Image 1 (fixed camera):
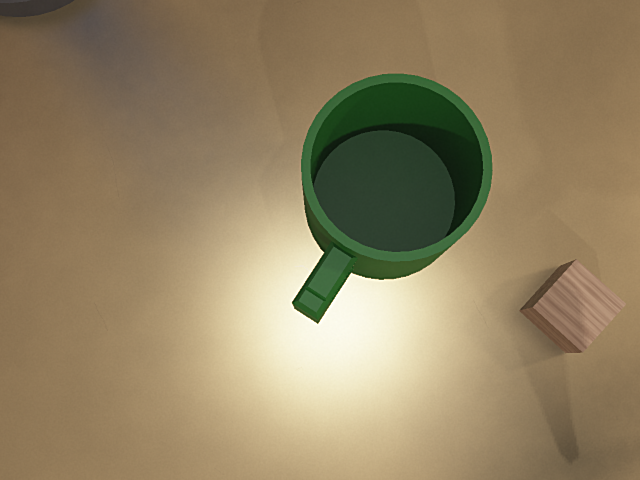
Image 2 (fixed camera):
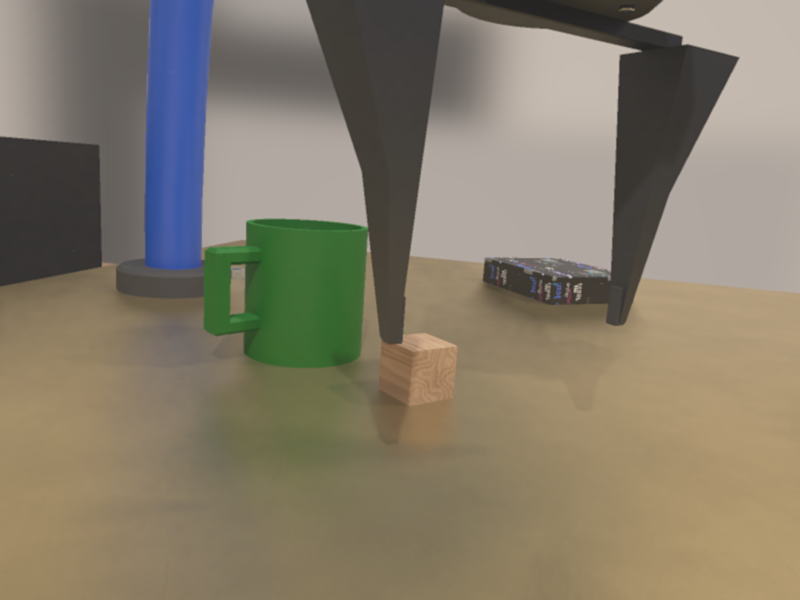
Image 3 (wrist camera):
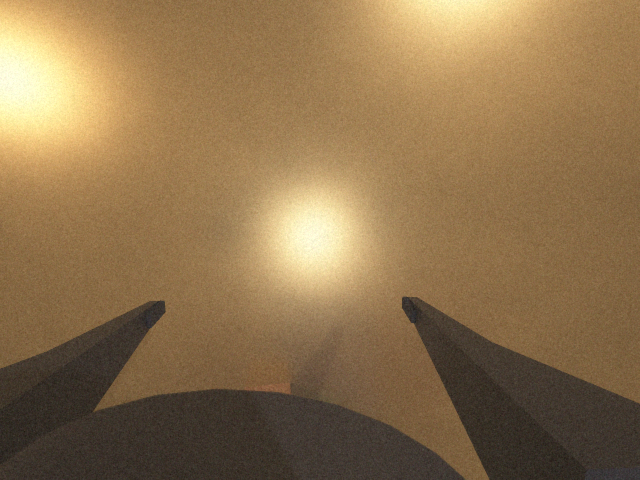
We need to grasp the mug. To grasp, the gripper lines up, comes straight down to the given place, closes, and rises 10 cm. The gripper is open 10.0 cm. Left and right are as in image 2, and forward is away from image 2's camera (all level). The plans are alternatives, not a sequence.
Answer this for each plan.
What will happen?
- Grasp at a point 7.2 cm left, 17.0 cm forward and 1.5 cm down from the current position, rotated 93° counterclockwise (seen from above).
It slips out as the fingers close.
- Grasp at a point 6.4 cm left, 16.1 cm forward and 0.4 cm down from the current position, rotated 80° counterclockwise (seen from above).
A finger catches its edge, and pushes it aside.
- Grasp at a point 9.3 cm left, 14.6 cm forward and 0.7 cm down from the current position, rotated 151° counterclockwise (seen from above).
It's held firmly, and lifts cleanly.
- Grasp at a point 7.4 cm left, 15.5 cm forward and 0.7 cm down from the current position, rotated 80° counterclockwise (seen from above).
It slips out as the fingers close.
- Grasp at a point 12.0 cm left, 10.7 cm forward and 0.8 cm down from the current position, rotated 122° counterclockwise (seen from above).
It's held firmly, and lifts cleanly.
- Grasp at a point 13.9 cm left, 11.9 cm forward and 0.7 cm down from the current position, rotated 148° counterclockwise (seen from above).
A finger hits the mug on the way in.
